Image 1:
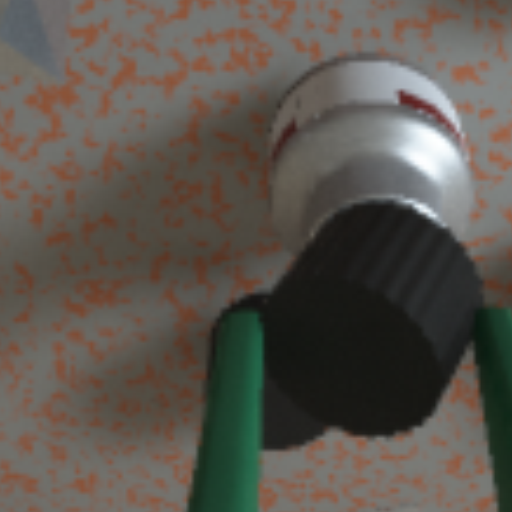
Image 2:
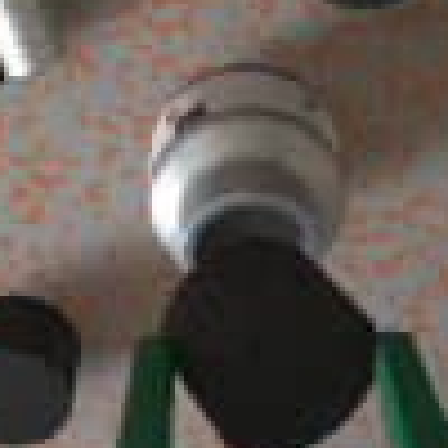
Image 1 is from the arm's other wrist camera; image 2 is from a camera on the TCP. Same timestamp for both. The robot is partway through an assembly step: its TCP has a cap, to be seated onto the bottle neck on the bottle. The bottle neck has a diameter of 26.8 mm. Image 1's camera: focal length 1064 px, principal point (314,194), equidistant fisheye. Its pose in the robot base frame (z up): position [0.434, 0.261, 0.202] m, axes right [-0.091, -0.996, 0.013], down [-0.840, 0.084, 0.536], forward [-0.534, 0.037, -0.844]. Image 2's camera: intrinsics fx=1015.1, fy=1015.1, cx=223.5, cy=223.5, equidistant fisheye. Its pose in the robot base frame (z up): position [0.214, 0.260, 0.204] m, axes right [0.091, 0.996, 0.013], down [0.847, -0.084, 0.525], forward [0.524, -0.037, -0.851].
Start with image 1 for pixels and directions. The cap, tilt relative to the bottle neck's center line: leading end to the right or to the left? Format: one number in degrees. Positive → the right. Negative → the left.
25
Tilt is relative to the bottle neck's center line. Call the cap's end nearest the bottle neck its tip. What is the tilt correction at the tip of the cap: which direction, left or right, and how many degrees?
Left, 25°
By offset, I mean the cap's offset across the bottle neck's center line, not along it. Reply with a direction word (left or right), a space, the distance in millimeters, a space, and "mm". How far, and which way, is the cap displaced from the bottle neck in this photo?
right 2.6 mm
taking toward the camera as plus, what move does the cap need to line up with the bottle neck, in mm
-3.8 mm
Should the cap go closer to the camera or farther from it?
Farther
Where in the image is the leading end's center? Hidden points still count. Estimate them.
(395,282)
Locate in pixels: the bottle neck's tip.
(377,258)
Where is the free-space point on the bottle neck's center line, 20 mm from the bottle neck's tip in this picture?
(384,328)
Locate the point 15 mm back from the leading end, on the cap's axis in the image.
(362,334)
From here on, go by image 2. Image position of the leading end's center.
(241,313)
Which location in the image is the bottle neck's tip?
(251,255)
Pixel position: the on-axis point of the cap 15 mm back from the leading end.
(281,361)
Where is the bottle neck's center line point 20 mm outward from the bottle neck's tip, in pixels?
(255,319)
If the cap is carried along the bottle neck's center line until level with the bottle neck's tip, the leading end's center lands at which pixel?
(239,273)
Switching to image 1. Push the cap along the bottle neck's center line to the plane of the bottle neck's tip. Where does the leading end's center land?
(390,239)
